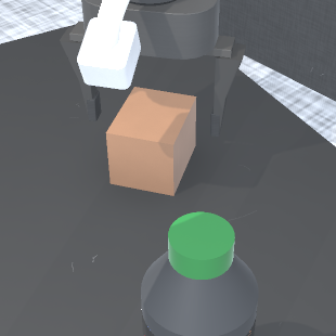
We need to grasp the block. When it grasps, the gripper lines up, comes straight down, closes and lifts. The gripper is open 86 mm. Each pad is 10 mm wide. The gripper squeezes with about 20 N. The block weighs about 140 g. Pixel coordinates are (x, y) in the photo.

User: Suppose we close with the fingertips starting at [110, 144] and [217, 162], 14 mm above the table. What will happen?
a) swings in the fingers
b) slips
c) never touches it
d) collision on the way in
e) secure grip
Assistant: e
